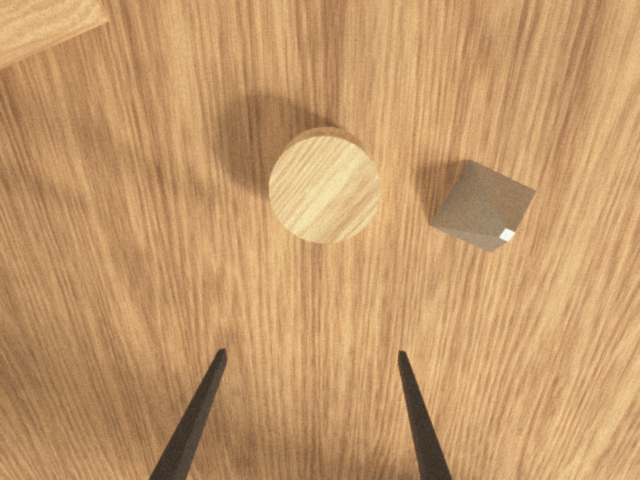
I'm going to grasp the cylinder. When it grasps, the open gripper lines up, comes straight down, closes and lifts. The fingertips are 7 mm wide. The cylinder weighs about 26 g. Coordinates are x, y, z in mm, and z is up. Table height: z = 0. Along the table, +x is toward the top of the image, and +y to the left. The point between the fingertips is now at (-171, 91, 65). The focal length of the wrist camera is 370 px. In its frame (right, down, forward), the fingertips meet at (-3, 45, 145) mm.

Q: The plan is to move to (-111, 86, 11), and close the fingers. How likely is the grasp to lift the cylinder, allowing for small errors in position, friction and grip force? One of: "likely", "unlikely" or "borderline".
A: likely

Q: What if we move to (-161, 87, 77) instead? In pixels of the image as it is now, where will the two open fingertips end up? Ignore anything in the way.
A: (225, 357) and (417, 359)

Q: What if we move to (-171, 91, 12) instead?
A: (253, 282) and (382, 282)

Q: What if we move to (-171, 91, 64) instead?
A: (227, 352) and (397, 354)
